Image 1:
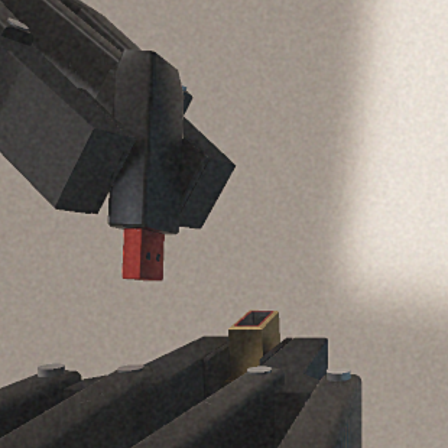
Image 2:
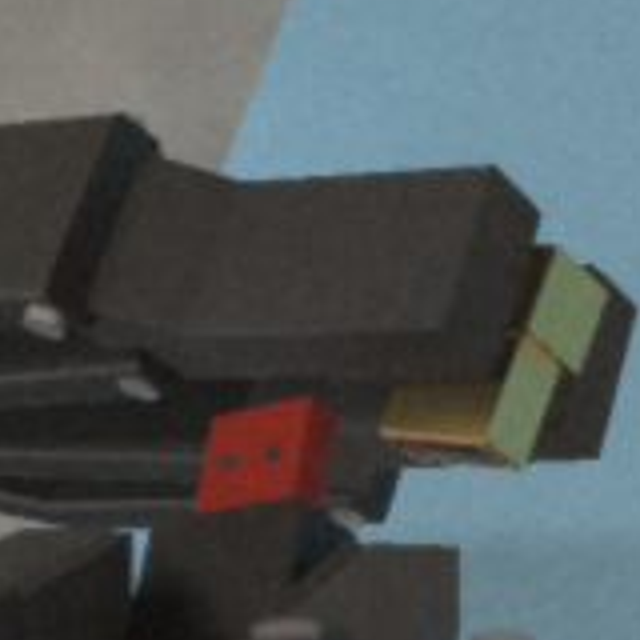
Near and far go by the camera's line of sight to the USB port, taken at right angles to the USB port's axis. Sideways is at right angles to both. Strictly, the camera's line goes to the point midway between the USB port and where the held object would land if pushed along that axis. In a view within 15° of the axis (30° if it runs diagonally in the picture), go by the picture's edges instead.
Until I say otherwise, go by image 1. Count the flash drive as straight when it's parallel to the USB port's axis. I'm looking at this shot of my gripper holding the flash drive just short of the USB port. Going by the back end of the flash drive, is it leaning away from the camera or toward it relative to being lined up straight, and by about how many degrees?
Away from the camera, 14°

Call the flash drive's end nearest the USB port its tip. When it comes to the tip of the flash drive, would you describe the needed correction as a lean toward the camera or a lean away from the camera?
Away

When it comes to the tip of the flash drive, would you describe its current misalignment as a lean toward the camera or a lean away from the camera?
Toward

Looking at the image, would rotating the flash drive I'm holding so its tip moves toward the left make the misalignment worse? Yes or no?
Yes

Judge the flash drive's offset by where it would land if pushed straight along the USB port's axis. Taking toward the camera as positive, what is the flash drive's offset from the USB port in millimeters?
-11.6 mm

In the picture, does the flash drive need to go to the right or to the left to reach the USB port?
It needs to go to the right.

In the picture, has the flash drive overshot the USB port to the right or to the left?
It has overshot to the left.
